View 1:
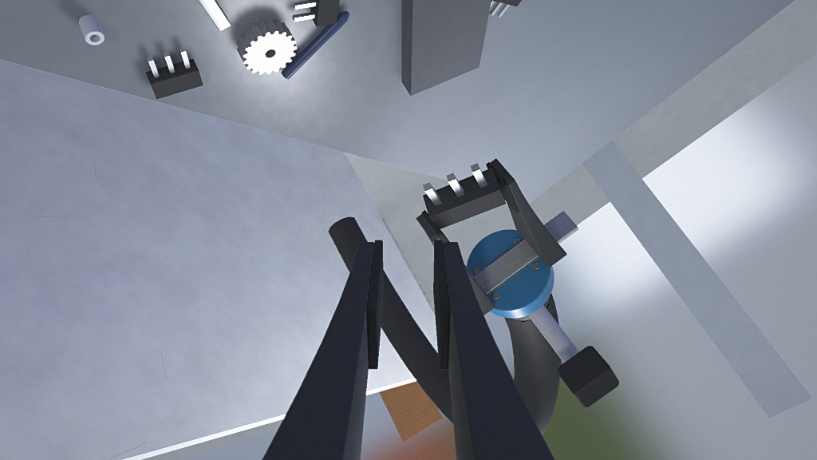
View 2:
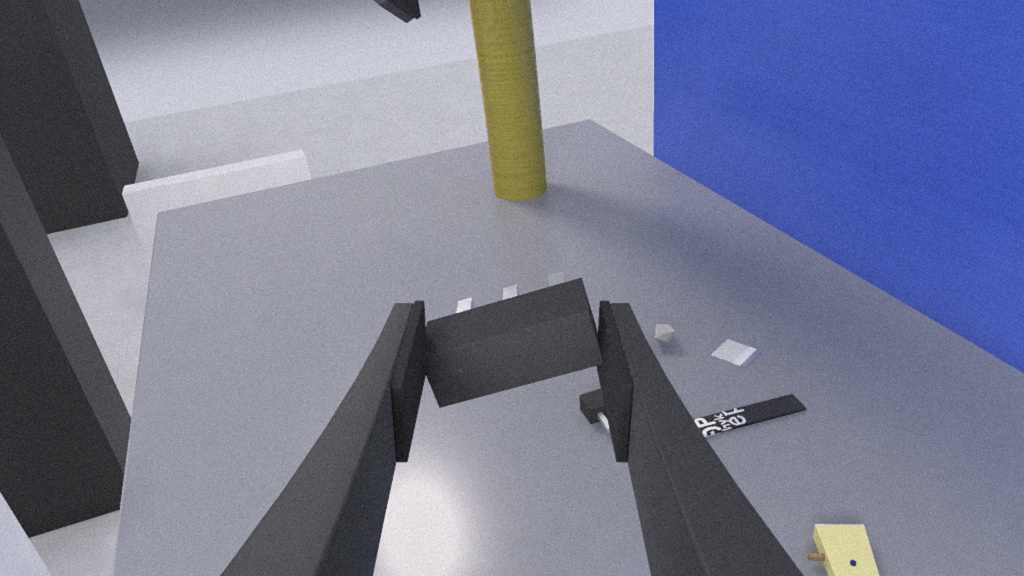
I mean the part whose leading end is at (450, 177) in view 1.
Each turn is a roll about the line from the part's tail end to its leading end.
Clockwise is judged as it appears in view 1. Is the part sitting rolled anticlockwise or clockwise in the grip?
Clockwise
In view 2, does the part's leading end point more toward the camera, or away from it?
Away
